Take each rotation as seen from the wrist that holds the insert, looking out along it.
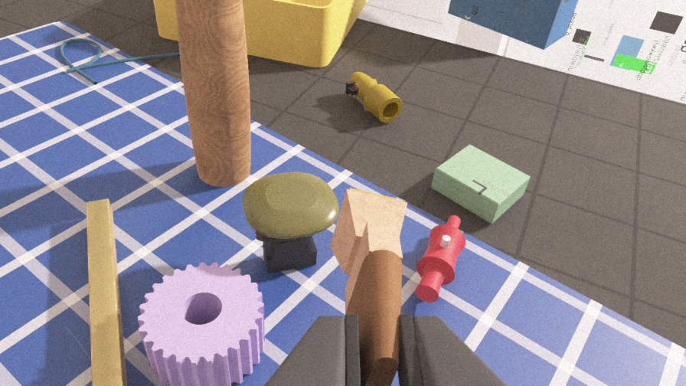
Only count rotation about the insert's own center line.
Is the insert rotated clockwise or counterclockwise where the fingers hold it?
Clockwise
